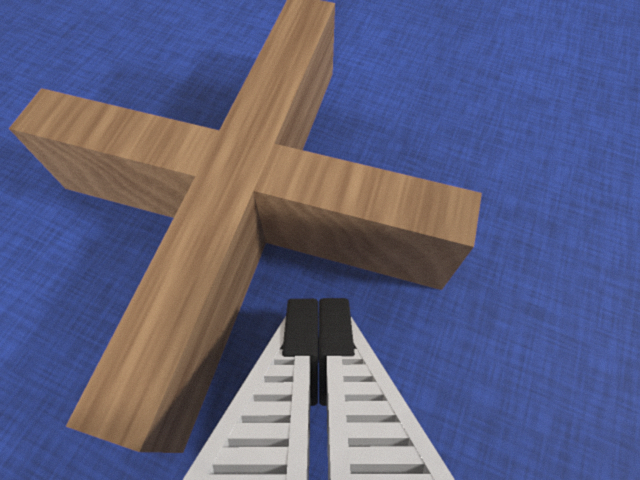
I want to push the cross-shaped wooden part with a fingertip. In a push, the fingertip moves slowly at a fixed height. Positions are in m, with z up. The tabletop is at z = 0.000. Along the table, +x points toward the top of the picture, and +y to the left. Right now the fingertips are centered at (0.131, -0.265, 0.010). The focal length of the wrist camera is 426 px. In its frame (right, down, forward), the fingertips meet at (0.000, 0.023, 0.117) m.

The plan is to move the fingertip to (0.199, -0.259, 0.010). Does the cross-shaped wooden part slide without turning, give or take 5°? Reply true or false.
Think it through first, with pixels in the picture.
The push goes from (318, 322) to (300, 131).
In the picture, it goes mostly up.
The center of mass is at (244, 190). Projected to the push's height, it's at (246, 200).
The push's line passes right of the center of mass.
Pushing up, right of the center of mass, turns it counterclockwise.
Answer: false

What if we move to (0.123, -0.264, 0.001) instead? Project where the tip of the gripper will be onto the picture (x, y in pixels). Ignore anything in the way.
(314, 357)

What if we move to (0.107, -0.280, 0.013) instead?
(377, 415)

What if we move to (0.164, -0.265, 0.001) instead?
(318, 231)
